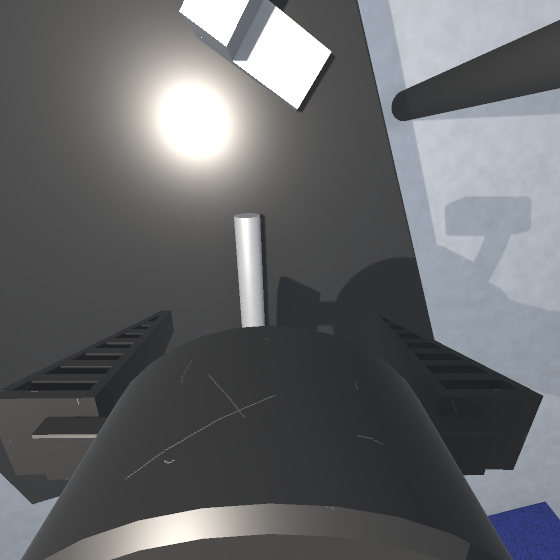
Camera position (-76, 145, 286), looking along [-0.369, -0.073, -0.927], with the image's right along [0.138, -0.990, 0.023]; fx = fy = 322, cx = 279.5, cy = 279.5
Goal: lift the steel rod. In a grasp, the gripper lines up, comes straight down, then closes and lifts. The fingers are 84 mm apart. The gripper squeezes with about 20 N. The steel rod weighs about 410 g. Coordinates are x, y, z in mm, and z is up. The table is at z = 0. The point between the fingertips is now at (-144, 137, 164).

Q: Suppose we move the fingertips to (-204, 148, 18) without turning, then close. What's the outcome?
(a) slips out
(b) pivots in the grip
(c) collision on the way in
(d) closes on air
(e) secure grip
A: a

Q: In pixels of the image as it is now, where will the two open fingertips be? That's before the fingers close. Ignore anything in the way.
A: (205, 297) and (297, 297)

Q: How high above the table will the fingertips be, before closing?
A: 18 mm
